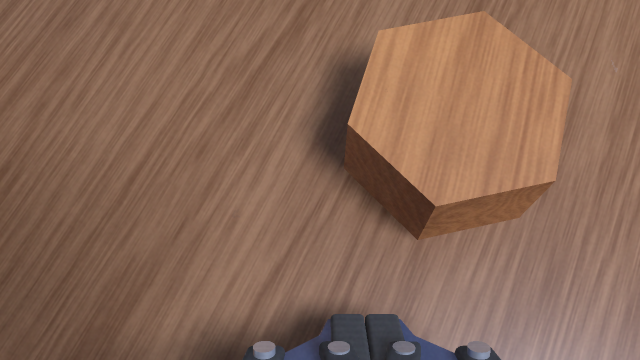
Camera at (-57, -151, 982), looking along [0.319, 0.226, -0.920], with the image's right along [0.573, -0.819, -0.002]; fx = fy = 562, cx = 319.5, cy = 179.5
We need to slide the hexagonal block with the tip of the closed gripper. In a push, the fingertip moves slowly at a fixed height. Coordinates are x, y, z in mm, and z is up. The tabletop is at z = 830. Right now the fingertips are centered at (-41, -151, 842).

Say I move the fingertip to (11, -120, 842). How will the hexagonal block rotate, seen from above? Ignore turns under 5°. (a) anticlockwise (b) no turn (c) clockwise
c

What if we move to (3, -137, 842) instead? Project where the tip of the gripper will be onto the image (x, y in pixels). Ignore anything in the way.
(406, 188)

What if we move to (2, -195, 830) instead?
(586, 323)

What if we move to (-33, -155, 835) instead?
(391, 344)
